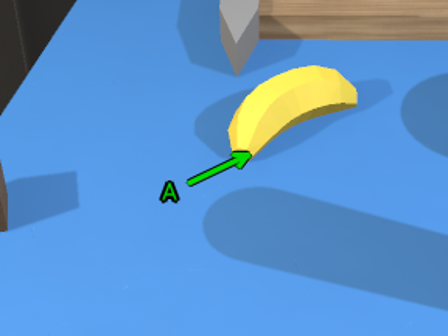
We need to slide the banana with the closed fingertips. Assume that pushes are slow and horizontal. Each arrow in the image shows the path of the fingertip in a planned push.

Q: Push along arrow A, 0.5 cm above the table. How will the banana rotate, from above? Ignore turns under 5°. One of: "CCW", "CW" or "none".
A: none
